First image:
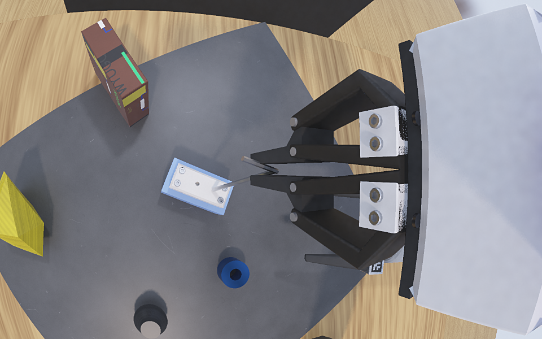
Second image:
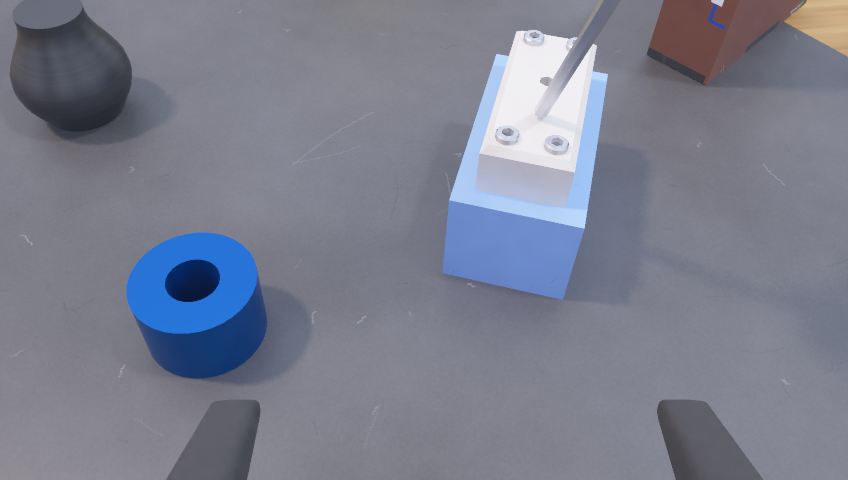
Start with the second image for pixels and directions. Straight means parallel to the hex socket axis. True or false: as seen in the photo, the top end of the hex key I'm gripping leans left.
False
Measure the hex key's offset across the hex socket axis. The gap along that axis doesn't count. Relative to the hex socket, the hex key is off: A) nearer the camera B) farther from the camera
A
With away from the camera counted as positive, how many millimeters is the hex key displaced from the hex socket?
-15.0 mm
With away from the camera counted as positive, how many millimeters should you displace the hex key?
15.0 mm
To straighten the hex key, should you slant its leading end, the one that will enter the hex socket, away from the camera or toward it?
toward
